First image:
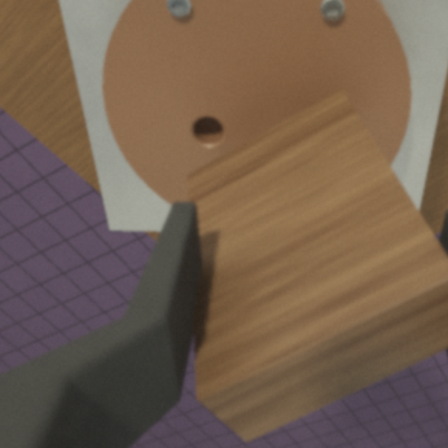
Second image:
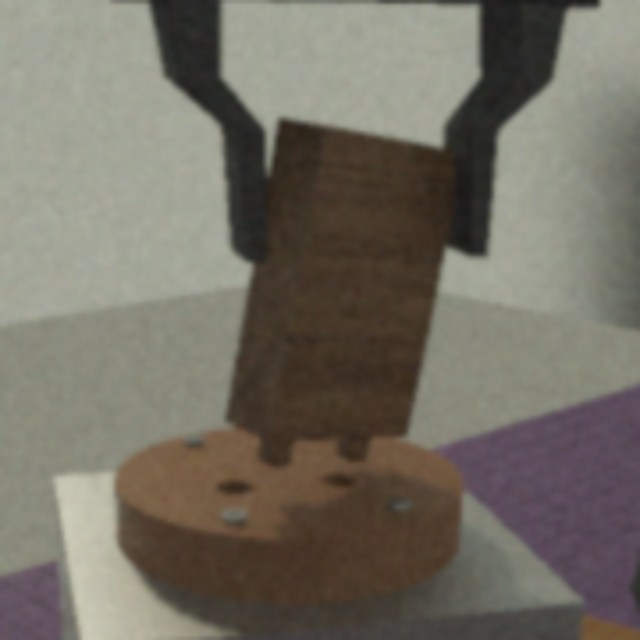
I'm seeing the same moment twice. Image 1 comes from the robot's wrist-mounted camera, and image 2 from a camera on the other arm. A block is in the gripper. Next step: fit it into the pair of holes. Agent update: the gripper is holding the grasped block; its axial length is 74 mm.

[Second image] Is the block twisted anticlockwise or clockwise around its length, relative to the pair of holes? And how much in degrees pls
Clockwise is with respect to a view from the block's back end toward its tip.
anticlockwise, 29°
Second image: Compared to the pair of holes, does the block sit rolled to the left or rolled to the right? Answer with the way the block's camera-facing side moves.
right
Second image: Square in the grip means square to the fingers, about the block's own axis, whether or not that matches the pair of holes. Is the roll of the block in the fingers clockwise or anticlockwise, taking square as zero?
anticlockwise
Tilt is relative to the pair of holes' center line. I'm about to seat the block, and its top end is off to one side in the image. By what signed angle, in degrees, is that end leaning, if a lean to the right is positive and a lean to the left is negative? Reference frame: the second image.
10°
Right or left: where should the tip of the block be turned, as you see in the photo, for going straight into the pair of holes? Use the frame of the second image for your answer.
right
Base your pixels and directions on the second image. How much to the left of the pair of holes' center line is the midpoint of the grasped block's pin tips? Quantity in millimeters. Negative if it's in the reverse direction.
-5.3
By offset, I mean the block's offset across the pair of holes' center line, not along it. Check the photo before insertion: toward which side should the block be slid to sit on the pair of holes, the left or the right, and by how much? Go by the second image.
The left, 5.3 mm
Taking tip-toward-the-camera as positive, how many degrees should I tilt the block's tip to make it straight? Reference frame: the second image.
-3 degrees
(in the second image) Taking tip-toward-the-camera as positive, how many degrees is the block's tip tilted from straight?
3 degrees
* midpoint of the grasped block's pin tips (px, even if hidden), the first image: (272, 141)
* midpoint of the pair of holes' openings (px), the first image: (252, 133)
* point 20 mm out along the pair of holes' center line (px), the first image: (247, 171)
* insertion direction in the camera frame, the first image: [0.01, -0.59, 0.81]
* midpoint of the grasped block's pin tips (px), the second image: (312, 460)
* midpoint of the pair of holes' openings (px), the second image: (288, 483)
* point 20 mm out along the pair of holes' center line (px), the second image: (289, 397)
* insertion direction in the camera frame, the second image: [0.02, 0.96, 0.28]
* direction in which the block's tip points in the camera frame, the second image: [-0.16, 0.96, 0.25]
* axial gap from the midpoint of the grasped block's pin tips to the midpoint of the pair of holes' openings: 5.1 mm
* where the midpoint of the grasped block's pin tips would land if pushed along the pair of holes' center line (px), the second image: (312, 481)
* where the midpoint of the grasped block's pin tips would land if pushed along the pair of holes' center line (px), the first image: (273, 132)
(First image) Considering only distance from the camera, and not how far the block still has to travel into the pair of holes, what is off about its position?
It is too close to the camera
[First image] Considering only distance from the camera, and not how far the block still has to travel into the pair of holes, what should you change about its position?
Move it farther from the camera
